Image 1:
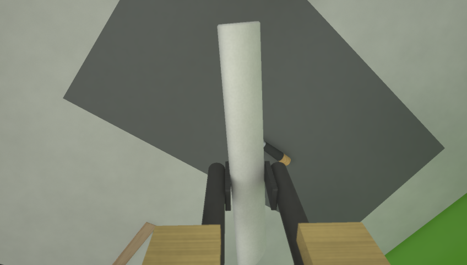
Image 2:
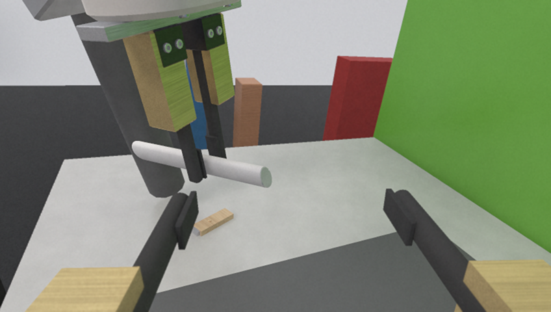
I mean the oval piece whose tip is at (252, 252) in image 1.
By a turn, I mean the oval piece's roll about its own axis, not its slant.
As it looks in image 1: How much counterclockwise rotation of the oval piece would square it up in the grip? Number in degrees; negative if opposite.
32

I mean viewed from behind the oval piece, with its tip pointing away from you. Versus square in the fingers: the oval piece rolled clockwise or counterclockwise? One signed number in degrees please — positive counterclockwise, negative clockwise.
-32

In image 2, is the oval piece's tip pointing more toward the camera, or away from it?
Toward
